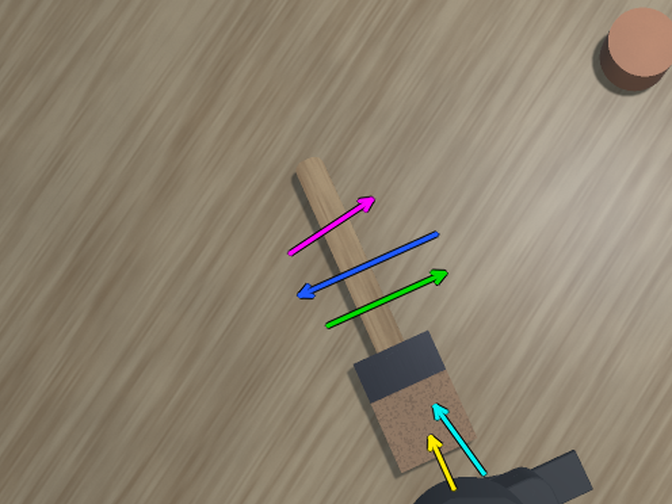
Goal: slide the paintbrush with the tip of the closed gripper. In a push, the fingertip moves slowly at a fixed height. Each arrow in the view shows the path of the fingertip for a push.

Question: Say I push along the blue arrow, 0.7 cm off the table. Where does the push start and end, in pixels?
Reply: From [436, 234] to [300, 295]

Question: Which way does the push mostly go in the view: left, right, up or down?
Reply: left

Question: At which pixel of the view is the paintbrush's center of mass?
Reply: [387, 339]

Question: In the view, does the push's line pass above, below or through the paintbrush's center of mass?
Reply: Above it

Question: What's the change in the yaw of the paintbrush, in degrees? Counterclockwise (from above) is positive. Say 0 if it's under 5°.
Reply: 30
